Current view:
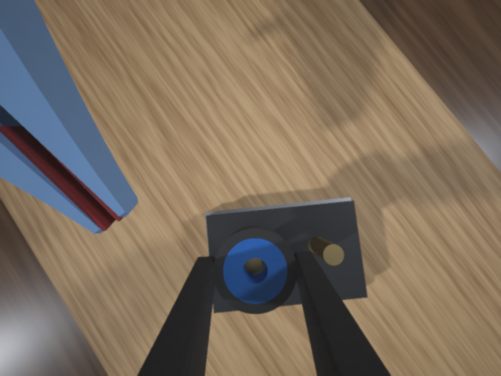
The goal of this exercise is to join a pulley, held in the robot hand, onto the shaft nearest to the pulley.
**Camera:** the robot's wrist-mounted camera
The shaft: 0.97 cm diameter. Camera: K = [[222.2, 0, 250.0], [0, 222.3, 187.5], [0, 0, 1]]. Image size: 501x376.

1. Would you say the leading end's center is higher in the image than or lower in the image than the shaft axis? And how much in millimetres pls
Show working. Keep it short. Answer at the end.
Leading end at [254, 263], shaft at [251, 263]
Gap along the axis ≈ 2.2 mm
Pushed straight on, it lands at [254, 261]
Its miss has a component of 1.3 px toward the top of the picture
Scale that way ≈ 2.2 px/mm
Offset = 1.3 / 2.2 = 0.6 mm
So: 0.6 mm higher
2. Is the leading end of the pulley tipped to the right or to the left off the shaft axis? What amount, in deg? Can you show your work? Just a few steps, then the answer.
Leading end at [254, 263]
10 mm back along its center line: [255, 269]
If it were straight, that would be at [255, 269]
The difference has a component of 0.0 px to the right
At about 2.43 px/mm, that's 0.0 / 2.43 = 0.0 mm
Its tail end leans asin(0.0 / 10) = 0° that way
So: 0 degrees
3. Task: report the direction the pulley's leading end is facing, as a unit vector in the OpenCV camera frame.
[0.01, 0.07, 1.00]
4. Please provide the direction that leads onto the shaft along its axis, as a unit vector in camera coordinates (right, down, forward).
[0.01, 0.09, 1.00]
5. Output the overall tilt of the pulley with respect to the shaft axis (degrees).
1
